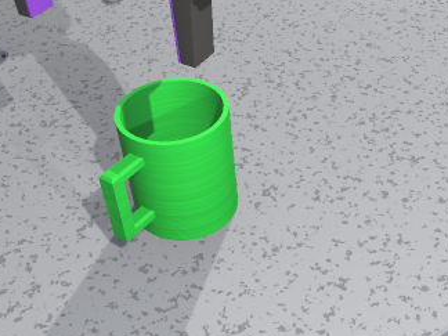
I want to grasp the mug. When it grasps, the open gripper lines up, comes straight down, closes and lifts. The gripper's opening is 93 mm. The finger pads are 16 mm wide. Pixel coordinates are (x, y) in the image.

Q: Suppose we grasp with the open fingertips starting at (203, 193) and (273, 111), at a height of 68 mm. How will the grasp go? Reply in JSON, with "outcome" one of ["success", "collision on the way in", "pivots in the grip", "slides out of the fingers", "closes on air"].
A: {"outcome": "closes on air"}
